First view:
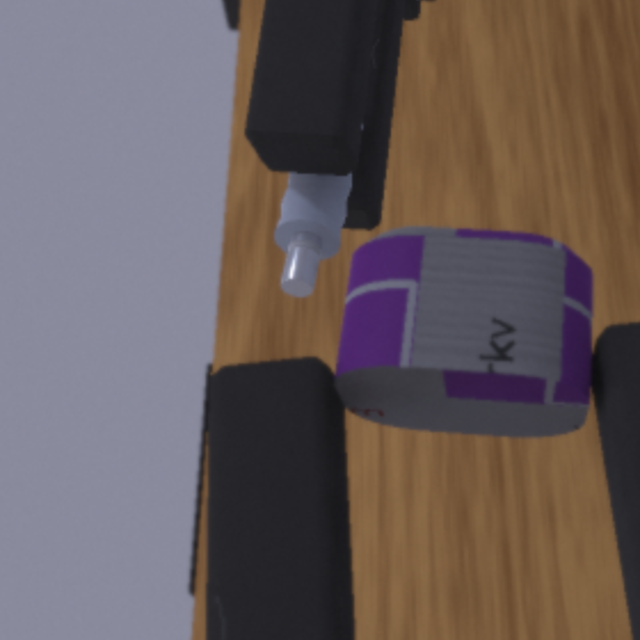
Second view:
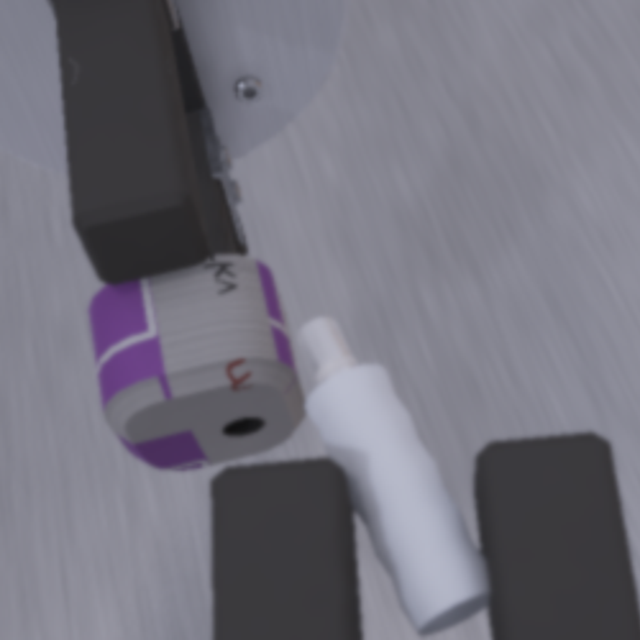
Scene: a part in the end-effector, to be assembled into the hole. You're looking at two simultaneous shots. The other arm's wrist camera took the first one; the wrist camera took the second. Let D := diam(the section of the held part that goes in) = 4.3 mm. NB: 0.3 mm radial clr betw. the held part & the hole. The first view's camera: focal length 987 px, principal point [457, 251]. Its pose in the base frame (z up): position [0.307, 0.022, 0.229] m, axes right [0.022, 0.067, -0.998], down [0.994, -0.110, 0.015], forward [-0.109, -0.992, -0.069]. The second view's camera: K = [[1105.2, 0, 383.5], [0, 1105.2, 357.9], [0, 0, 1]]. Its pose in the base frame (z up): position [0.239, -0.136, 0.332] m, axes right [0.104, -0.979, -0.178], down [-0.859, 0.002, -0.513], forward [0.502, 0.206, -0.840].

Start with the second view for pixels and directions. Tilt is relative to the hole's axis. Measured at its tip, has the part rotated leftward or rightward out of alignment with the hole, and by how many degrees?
Leftward, 11.4°
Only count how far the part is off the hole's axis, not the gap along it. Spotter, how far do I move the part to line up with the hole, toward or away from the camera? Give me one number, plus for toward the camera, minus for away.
-25 mm
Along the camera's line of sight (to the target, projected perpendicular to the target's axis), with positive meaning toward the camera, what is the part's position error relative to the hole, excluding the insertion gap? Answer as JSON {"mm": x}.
{"mm": 25}
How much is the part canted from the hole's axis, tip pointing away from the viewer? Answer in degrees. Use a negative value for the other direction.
1.1
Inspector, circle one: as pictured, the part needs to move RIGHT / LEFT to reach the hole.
Left
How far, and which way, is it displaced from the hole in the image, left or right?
10 mm right
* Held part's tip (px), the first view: [296, 288]
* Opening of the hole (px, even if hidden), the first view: [487, 280]
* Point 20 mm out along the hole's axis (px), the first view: [498, 133]
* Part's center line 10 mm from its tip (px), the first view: [310, 227]
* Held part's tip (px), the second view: [315, 329]
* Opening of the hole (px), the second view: [243, 427]
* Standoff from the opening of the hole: 2 mm
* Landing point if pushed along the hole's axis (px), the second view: [310, 309]
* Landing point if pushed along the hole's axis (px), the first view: [294, 304]
